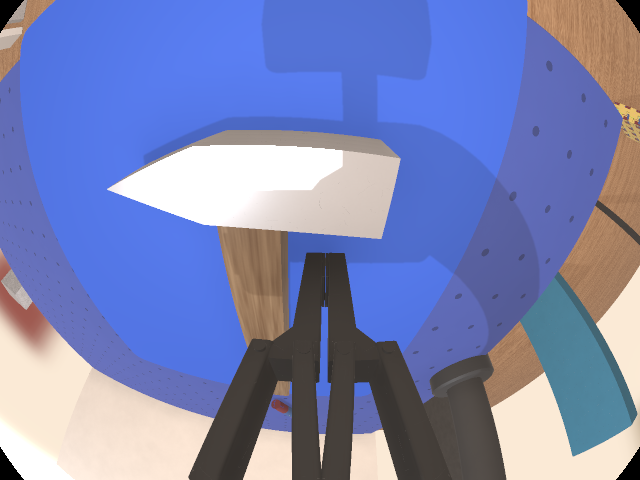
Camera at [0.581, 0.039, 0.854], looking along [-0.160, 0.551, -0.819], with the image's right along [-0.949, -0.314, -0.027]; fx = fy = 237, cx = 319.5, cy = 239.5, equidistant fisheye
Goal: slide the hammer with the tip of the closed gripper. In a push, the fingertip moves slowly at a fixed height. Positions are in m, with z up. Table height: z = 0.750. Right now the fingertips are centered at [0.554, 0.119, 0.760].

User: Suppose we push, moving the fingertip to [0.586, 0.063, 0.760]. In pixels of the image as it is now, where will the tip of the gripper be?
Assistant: [295, 148]

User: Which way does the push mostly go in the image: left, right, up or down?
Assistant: up

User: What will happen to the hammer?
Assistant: It slides, and turns counterclockwise by about 20° (seen from above).
